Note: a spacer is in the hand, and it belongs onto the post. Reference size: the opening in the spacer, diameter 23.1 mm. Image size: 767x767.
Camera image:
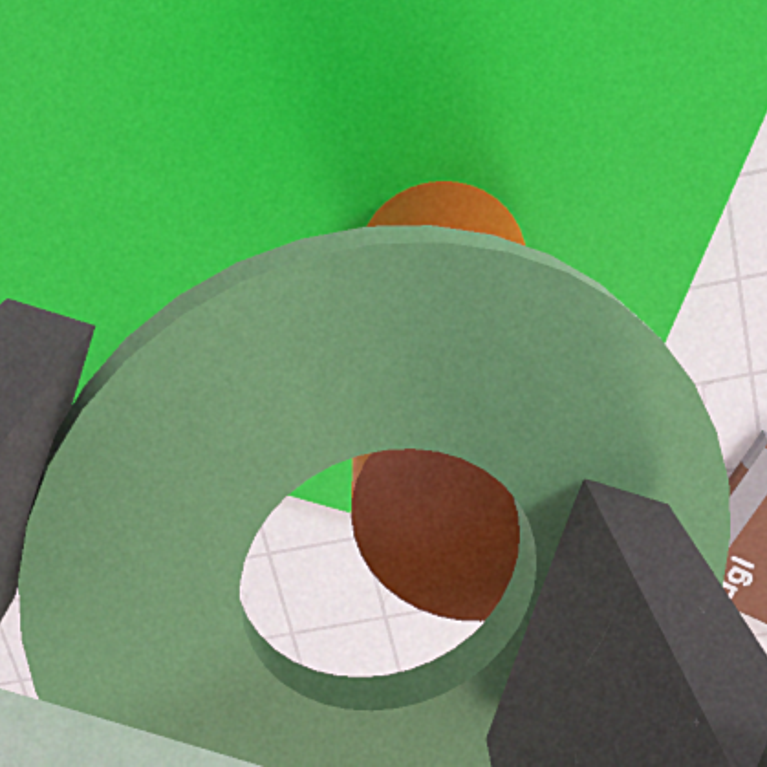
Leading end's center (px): (380,554)
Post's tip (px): (479,514)
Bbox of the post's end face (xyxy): [351, 400, 608, 621]
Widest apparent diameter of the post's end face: 258 px
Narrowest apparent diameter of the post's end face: 221 px
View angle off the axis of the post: 33.2°
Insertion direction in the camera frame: [0.03, -0.33, 0.94]
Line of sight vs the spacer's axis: 35.4°
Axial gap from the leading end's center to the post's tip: 9.7 mm
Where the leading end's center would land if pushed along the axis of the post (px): (379,488)

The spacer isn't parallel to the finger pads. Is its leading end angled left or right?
Left

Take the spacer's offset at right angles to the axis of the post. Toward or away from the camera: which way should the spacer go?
Away from the camera

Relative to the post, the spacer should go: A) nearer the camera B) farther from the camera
B
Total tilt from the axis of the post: 11.5°
